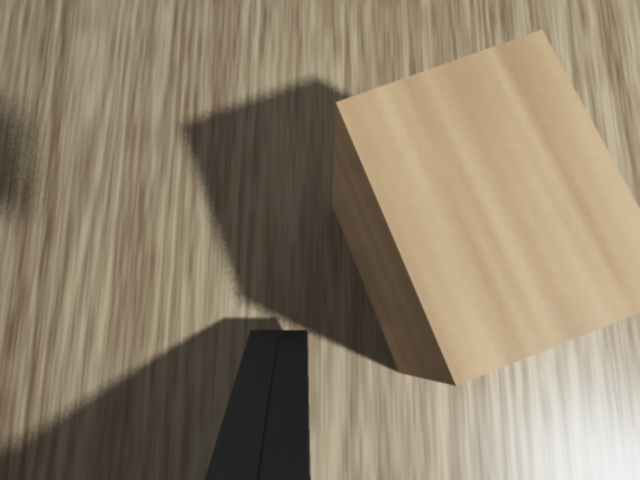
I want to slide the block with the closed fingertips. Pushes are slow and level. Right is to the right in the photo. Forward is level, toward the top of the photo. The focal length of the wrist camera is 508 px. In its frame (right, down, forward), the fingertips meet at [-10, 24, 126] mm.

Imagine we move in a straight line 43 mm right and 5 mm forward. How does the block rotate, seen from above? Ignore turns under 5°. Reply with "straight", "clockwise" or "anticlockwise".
anticlockwise

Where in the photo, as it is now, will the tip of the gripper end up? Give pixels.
[454, 315]

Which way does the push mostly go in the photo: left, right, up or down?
right

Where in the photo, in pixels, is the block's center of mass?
[456, 236]

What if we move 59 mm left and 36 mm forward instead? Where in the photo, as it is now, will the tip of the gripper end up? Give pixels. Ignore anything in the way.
[59, 198]

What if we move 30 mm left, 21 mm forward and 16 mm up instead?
[143, 241]
